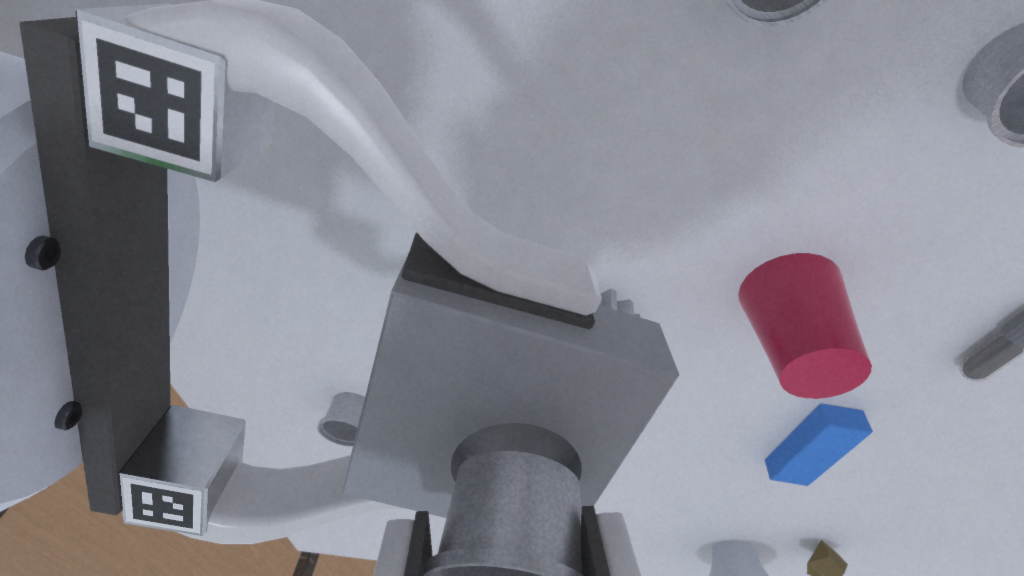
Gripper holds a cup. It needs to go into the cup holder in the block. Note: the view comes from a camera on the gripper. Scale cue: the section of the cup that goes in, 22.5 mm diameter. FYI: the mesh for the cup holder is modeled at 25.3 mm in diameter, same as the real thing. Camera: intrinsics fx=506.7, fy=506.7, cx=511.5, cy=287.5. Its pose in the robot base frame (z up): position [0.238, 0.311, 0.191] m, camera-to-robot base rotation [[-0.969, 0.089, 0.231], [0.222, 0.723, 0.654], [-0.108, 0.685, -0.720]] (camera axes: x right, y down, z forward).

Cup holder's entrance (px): (515, 470)
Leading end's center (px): (518, 482)
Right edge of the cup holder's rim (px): (581, 472)
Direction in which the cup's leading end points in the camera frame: [0.12, -0.69, 0.72]
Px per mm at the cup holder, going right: 5.2
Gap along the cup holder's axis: 4 mm
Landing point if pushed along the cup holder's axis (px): (518, 463)
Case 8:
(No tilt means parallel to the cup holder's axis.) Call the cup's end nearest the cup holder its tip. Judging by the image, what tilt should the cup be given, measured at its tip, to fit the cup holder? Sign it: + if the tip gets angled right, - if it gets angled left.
-4.8°
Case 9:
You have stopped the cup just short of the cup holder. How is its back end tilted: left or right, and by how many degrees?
Left, 4.8°
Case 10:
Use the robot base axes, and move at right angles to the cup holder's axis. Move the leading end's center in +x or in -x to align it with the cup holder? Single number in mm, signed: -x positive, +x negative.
-1
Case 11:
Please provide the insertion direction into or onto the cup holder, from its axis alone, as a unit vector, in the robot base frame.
[0.12, 0.21, -0.97]
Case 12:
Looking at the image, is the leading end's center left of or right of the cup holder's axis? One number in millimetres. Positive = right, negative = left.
1
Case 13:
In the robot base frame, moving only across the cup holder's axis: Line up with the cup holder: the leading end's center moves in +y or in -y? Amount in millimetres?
+y, 2 mm
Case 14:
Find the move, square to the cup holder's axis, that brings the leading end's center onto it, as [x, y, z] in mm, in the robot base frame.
[0.9, 1.9, 0.5]
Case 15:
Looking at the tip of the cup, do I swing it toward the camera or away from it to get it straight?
Away
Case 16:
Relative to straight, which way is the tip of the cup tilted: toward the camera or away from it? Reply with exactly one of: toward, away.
toward
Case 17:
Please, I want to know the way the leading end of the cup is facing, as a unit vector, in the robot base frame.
[-0.01, 0.00, -1.00]
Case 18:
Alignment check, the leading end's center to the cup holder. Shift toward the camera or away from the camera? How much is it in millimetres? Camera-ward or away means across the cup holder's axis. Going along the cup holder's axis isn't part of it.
Away, 2 mm
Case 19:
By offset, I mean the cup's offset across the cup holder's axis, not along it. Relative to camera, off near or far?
Near
